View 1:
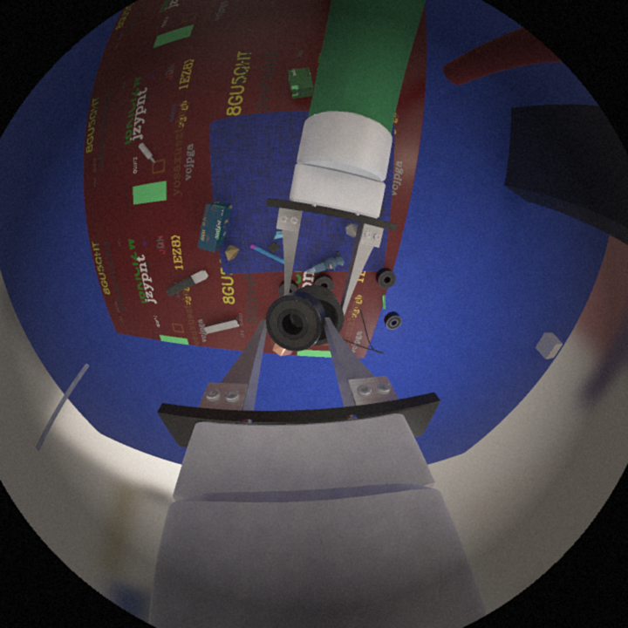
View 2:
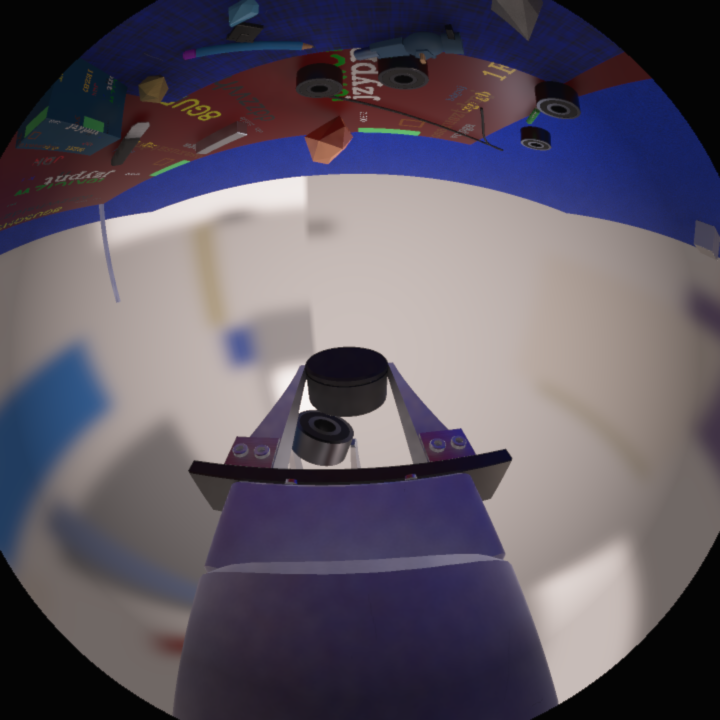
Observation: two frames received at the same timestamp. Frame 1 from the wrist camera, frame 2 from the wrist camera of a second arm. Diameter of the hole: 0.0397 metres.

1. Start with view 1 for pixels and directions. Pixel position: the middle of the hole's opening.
(315, 321)
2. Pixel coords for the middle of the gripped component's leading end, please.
(299, 317)
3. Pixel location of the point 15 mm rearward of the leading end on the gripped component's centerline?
(293, 323)
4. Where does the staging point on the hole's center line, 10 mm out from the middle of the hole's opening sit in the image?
(316, 326)
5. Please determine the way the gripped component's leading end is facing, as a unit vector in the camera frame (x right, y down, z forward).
[0.22, -0.22, 0.95]
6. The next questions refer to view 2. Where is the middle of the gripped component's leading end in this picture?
(324, 425)
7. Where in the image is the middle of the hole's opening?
(347, 394)
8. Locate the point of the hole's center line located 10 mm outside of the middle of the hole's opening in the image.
(348, 407)
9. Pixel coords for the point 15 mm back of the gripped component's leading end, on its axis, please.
(319, 443)
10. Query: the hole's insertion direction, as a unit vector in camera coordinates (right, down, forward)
[-0.02, -0.93, -0.37]
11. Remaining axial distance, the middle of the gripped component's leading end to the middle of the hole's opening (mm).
17.1 mm
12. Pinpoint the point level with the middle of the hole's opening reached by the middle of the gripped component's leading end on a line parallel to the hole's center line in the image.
(322, 403)
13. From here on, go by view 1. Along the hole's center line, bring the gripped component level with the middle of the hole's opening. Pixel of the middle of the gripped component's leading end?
(299, 308)
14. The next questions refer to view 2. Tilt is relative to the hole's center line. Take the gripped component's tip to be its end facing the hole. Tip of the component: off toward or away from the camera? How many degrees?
Away, 6°
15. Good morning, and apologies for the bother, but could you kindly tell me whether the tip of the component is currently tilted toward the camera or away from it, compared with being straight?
Away
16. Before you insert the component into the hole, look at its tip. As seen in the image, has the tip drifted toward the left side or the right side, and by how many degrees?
The right side, 19 degrees
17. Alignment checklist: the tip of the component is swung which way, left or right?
right
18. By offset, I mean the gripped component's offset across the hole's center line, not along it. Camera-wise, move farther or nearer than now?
Farther
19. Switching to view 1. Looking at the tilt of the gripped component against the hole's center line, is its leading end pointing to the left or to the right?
right
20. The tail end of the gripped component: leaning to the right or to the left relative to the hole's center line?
left
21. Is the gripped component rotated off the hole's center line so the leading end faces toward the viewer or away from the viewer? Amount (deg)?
away, 13°
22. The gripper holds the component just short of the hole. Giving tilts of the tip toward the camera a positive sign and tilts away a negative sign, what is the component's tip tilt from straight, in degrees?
-13°
